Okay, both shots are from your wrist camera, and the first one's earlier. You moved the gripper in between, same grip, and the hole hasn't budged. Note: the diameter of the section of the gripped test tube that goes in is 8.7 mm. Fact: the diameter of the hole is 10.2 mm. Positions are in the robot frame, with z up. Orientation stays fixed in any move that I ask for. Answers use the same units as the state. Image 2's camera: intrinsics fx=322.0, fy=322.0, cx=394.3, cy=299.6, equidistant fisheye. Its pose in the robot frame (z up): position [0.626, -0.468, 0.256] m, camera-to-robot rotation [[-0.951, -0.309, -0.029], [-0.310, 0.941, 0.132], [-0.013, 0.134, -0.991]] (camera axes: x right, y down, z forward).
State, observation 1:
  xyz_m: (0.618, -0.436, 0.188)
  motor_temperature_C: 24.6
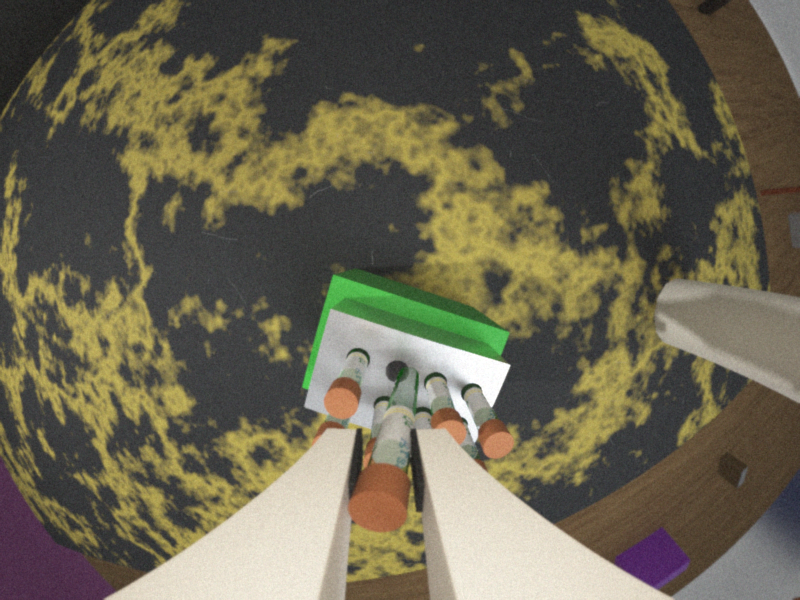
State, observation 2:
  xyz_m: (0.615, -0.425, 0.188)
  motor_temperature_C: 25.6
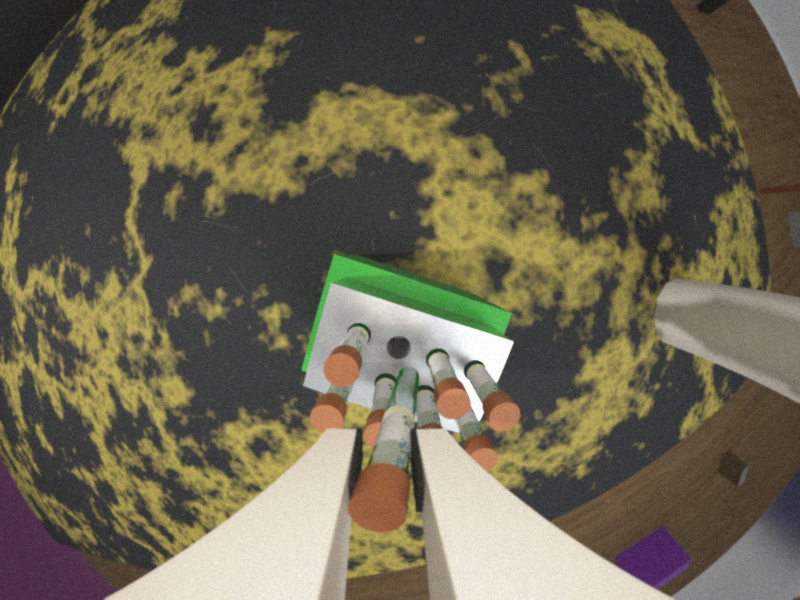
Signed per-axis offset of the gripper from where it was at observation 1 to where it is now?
(-0.003, 0.011, 0.000)
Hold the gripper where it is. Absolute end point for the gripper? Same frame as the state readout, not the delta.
(0.615, -0.425, 0.188)
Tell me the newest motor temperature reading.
25.6 C
